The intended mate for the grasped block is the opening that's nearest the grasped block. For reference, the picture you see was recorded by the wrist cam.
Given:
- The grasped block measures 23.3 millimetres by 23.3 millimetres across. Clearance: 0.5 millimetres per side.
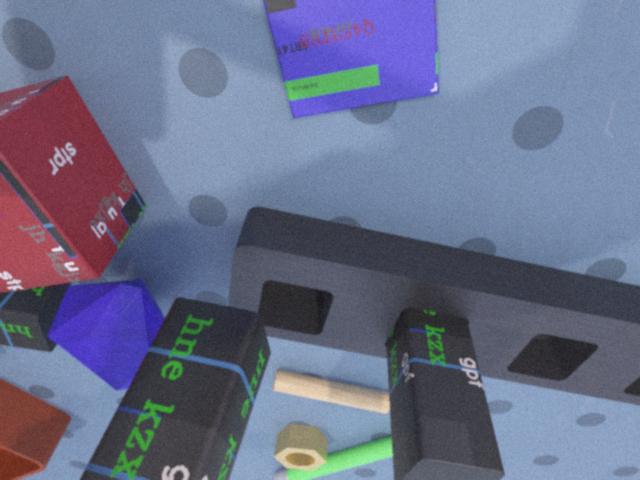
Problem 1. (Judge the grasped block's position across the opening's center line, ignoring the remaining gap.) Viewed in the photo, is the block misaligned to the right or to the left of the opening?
Left

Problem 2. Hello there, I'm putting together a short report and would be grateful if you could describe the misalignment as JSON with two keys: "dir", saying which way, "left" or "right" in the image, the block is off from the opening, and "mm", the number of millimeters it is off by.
{"dir": "left", "mm": 18.9}

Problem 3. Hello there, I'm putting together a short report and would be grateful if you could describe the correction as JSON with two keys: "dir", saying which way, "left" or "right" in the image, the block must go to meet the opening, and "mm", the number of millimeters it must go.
{"dir": "right", "mm": 18.9}

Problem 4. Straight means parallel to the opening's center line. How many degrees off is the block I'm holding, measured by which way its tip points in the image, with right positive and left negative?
7°

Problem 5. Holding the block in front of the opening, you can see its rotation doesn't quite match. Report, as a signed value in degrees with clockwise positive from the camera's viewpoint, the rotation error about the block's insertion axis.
-12 degrees

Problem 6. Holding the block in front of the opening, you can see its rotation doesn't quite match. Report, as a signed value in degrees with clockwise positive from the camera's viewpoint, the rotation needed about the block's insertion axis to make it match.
+12 degrees

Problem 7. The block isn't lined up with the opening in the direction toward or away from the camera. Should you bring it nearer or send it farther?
Farther

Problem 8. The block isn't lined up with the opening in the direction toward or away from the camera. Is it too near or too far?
Too near

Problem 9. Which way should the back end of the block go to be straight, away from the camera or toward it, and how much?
Toward the camera, 12 degrees.
